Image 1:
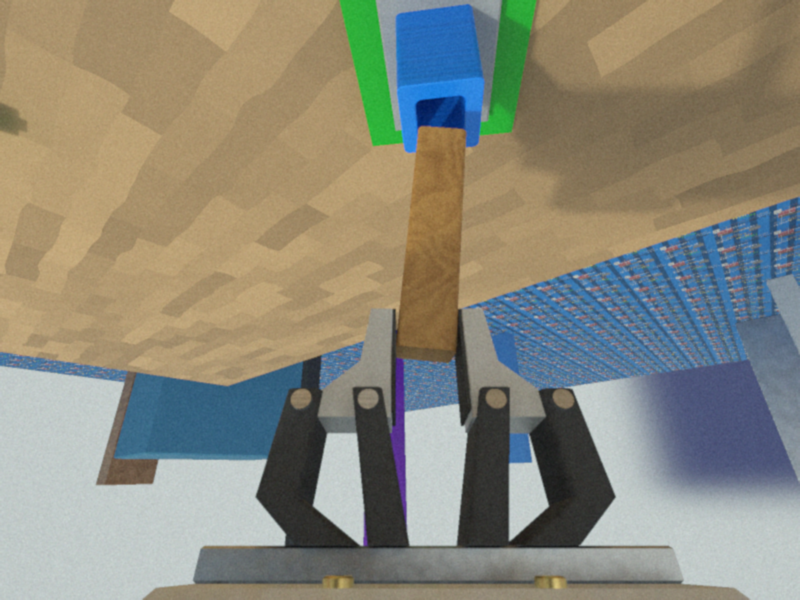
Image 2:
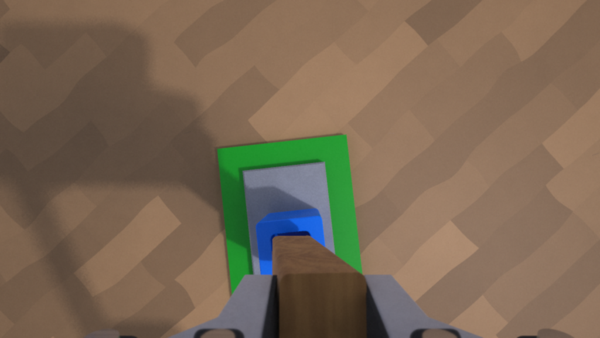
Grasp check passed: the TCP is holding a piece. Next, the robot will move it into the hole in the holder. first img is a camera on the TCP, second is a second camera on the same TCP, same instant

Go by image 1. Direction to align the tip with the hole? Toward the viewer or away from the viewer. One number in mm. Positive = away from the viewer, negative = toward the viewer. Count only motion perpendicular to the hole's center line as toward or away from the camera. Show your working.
Tip at [440, 145], hole at [440, 119]
Gap along the axis ≈ 11.4 mm
Pushed straight in, it lands at [438, 121]
Its miss has a component of 1.7 px away from the viewer
Scale that way ≈ 2.34 px/mm
Offset = 1.7 / 2.34 = 0.7 mm
Answer: -0.7

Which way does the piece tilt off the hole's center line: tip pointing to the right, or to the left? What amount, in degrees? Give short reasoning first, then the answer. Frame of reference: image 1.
Tip at [440, 145]
50 mm back along its center line: [430, 277]
If it were straight, that would be at [451, 273]
The difference has a component of 21.3 px to the left
At about 3.42 px/mm, that's 21.3 / 3.42 = 6.2 mm
Its rear end leans asin(6.2 / 50) = 7° that way, so its tip points to the right
Answer: Right, 7 deg

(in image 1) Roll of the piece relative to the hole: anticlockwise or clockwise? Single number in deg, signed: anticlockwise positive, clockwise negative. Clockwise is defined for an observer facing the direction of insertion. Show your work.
Across its tip, its midline runs from [417, 143] to [463, 147]
Matched to the hole, that would run from [417, 145] to [463, 145]
So it's rolled about 6° clockwise
Answer: -6

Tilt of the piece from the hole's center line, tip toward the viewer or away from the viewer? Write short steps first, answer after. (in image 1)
If it were straight, the piece would be seen about 44° from end-on
It's seen about 47° from end-on
Its rear end leans 47 - 44 = 3° away from the viewer, so its tip points toward the viewer
Answer: Toward
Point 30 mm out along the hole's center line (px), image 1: [446, 186]
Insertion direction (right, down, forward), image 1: [-0.02, -0.91, 0.42]
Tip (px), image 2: [292, 256]
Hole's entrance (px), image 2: [292, 252]
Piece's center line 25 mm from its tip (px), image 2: [298, 268]
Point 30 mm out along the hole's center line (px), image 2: [288, 271]
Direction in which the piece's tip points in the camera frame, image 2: [-0.10, 0.10, 0.99]
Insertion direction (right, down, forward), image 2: [0.02, 0.03, 1.00]
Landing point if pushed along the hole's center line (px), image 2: [293, 250]

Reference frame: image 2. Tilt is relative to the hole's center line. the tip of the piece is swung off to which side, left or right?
left

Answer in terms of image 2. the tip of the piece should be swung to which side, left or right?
right
